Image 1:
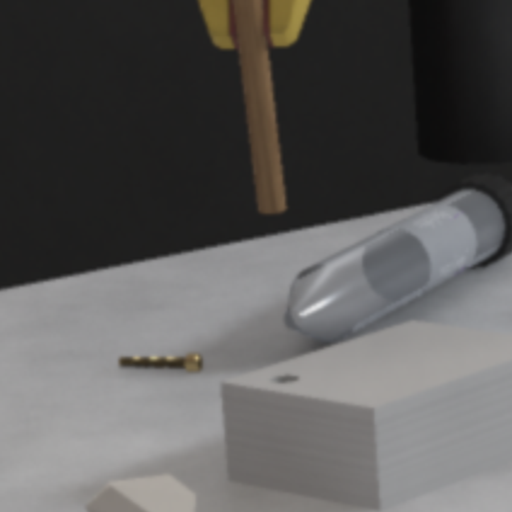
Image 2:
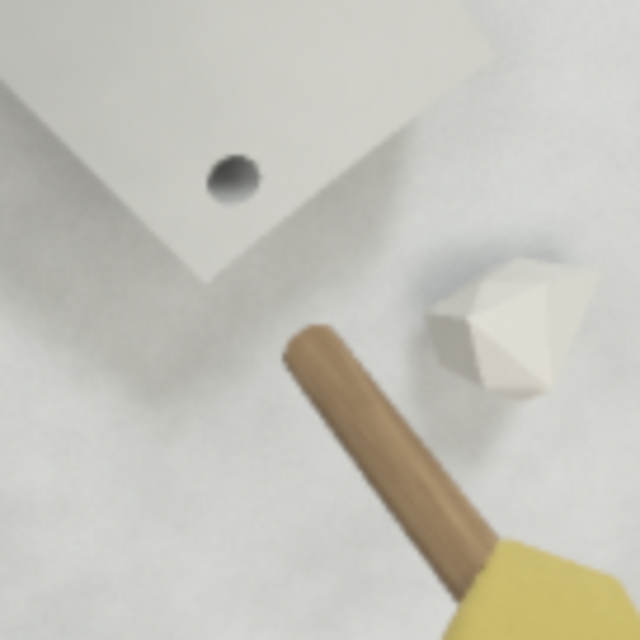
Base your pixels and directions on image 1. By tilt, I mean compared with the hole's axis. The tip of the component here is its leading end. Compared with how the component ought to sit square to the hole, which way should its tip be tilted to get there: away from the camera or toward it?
Toward it
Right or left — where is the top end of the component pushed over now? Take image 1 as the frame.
It is pushed over to the left.
